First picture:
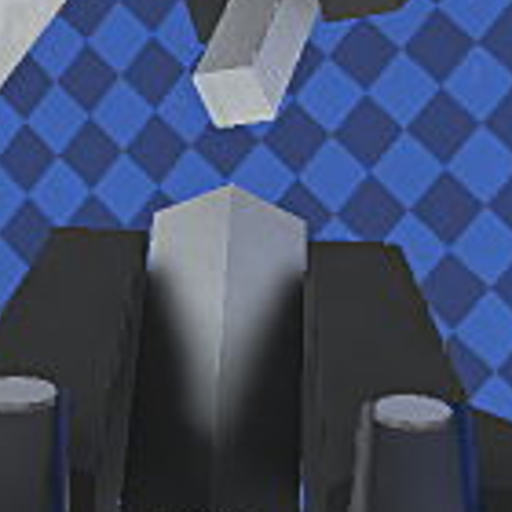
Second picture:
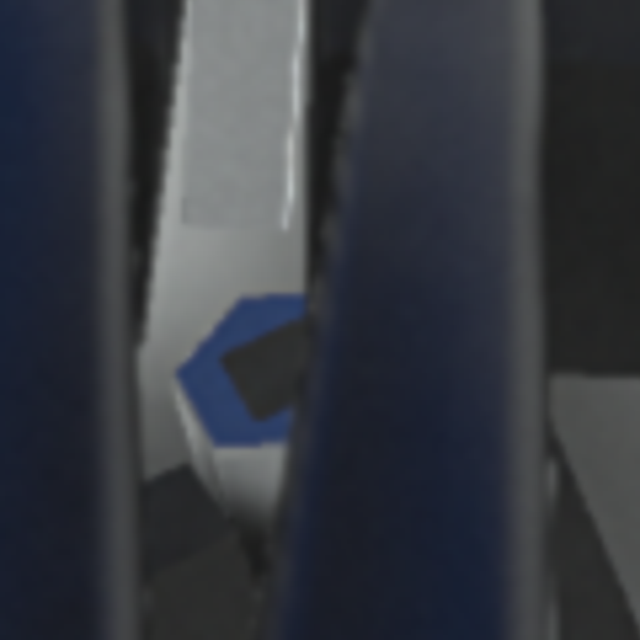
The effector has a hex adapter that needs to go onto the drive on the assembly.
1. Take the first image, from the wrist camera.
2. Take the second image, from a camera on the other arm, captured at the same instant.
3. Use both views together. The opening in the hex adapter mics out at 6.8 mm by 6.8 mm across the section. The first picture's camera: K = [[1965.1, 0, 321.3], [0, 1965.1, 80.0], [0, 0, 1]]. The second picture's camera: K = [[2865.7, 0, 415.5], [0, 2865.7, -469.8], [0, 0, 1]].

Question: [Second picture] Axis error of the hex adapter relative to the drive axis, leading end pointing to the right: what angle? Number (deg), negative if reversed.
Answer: -13
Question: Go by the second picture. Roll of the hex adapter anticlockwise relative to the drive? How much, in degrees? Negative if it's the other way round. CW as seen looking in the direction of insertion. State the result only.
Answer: -25
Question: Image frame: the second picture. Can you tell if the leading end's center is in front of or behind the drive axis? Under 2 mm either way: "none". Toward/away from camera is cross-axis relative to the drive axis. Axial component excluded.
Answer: Behind
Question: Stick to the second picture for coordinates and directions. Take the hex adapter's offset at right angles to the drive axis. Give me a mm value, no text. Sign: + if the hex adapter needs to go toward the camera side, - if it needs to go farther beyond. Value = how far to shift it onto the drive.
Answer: 3.6
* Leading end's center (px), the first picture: (228, 248)
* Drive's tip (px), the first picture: (233, 97)
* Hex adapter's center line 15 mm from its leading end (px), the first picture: (220, 369)
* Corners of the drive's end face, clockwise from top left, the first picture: (191, 75), (251, 66), (275, 118), (216, 127)
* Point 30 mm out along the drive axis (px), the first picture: (134, 318)
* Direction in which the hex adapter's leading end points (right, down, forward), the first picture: [0.01, -0.59, 0.81]
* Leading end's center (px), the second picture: (283, 367)
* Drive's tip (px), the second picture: (237, 192)
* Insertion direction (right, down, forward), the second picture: [0.07, -0.87, -0.49]
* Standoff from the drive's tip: 1.80 cm
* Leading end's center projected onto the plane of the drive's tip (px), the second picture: (297, 155)
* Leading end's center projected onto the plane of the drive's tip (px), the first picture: (280, 121)
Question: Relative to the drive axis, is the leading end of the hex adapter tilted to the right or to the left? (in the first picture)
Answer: Left
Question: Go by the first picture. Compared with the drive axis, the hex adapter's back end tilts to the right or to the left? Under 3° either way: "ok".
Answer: Right
